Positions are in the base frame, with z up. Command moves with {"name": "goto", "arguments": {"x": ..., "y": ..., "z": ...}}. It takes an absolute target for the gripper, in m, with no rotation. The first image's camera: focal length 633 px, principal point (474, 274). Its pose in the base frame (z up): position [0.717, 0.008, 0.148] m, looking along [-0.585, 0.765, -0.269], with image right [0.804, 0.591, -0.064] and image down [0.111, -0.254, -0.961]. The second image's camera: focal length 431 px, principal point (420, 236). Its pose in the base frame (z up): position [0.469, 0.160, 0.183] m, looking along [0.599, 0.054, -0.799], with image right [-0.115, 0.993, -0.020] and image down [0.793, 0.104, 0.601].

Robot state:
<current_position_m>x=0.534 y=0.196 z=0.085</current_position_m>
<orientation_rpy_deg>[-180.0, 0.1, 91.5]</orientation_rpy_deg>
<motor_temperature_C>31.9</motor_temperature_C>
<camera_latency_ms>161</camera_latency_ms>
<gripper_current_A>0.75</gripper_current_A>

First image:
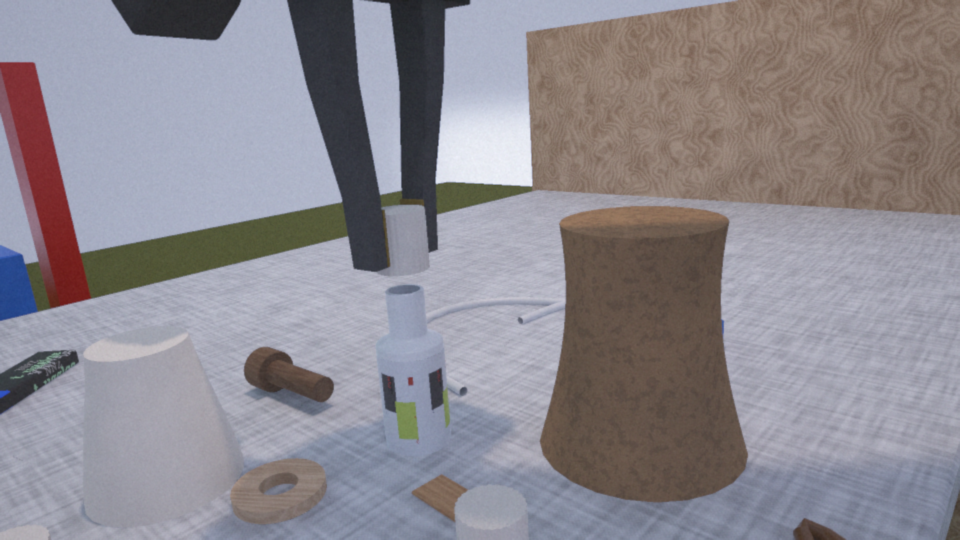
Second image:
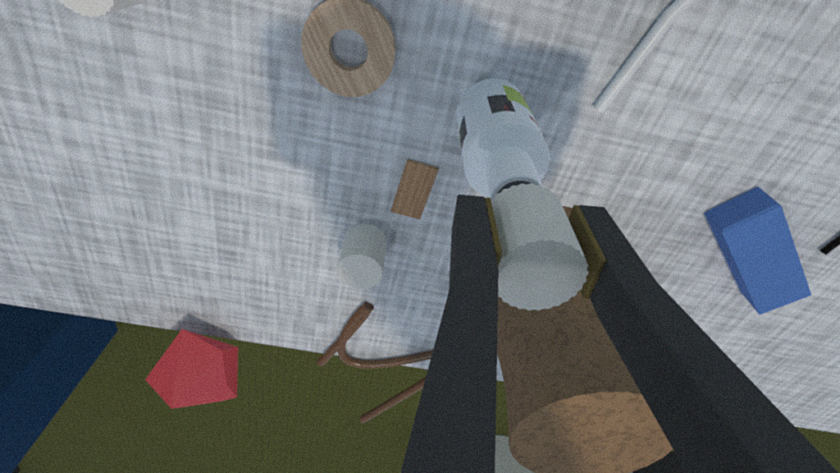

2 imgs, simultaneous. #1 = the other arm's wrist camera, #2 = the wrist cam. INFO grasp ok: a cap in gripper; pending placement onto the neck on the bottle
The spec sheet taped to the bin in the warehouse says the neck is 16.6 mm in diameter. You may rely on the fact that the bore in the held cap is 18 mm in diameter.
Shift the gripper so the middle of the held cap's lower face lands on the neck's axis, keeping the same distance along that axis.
{"name": "goto", "arguments": {"x": 0.534, "y": 0.196, "z": 0.085}}
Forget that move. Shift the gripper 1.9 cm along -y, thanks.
{"name": "goto", "arguments": {"x": 0.534, "y": 0.177, "z": 0.085}}
